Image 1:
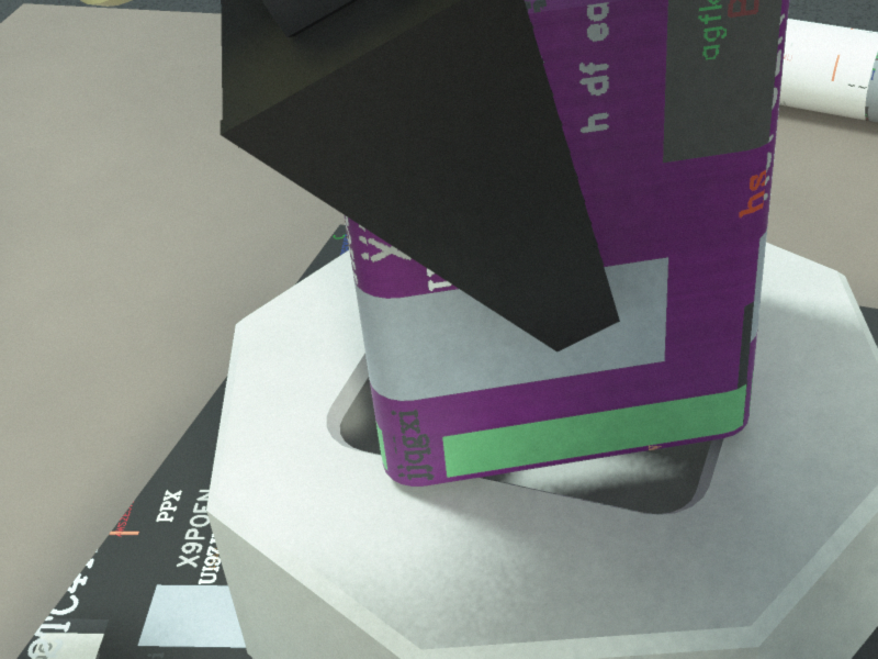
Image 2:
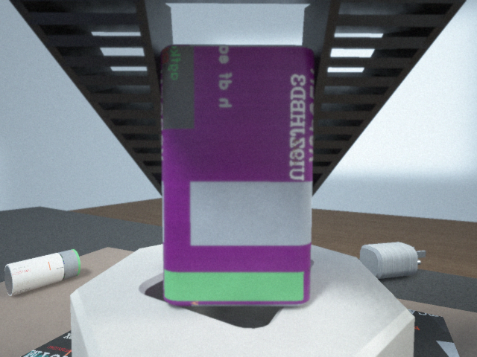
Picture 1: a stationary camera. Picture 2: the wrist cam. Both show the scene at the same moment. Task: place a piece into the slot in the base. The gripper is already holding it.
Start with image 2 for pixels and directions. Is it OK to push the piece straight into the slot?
Not yet. Twist the piece 29° clockwise, as seen from its upper end. Then slide it straight in.
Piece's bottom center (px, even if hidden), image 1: (544, 369)
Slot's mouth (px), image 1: (543, 374)
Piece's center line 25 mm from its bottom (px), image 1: (539, 249)
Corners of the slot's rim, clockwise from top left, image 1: (431, 266), (747, 318), (687, 513), (325, 434)
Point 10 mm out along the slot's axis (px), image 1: (541, 328)
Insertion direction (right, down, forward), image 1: [0.08, 0.77, 0.63]
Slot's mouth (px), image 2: (236, 271)
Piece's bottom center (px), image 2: (236, 268)
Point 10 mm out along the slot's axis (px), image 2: (236, 247)
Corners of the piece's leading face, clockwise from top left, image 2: (194, 247), (279, 247), (310, 305), (162, 305)
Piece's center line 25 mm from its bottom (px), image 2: (237, 208)
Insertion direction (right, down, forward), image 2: [0.00, 1.00, 0.05]
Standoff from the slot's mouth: 1.1 mm
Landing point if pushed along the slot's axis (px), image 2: (236, 271)
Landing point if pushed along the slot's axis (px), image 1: (544, 374)
